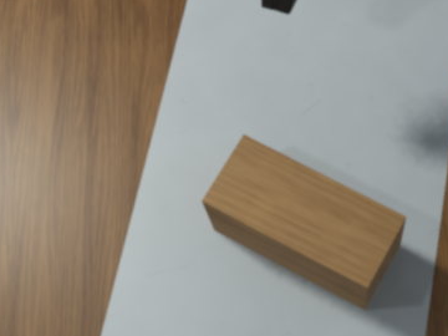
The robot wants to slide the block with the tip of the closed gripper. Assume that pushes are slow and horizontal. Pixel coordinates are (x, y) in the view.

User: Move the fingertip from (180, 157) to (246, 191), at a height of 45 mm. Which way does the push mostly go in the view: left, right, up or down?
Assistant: right

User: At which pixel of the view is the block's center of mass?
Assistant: (305, 223)

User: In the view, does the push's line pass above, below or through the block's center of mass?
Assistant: Through it

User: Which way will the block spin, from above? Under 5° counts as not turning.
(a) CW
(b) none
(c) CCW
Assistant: b
